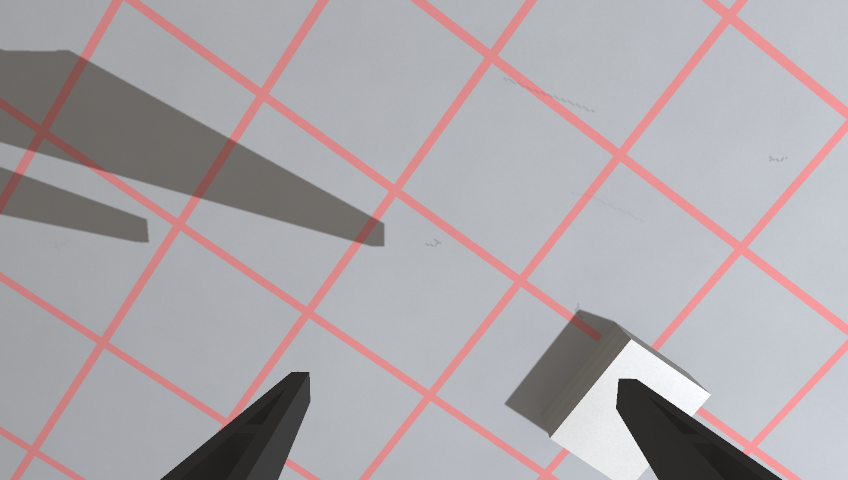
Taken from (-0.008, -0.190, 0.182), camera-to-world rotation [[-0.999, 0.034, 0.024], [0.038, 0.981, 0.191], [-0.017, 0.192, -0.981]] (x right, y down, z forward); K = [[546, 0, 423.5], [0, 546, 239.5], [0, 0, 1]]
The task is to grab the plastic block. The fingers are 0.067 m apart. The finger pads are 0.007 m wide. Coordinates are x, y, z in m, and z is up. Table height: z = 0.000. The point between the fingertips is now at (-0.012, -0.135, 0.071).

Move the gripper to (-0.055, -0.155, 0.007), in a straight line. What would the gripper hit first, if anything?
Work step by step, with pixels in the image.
Path of the gripper's tip: (463, 390) to (581, 237)
Height above the table: 0.071 m to 0.007 m
Nothing is in the way.
Answer: Nothing
